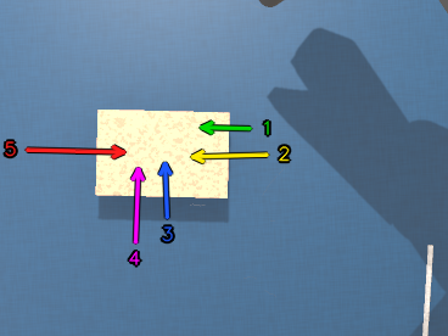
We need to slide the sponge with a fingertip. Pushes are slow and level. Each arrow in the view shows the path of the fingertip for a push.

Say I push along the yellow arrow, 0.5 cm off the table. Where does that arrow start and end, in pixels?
From [266, 154] to [193, 156]

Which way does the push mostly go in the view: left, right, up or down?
left

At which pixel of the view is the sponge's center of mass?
[163, 152]

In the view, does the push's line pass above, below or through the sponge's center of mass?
Through it

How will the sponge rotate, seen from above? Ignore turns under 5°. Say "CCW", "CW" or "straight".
straight
